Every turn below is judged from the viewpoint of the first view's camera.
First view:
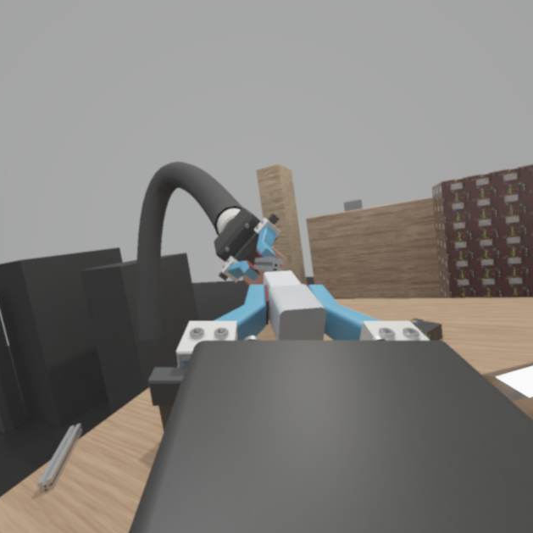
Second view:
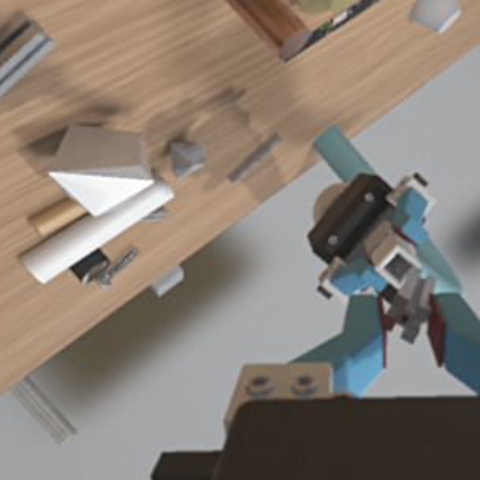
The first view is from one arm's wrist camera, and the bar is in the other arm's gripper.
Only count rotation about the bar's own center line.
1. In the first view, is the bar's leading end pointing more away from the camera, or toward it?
Toward

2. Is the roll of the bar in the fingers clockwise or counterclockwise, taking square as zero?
Counterclockwise

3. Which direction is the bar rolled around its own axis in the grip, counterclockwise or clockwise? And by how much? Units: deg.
29 degrees counterclockwise
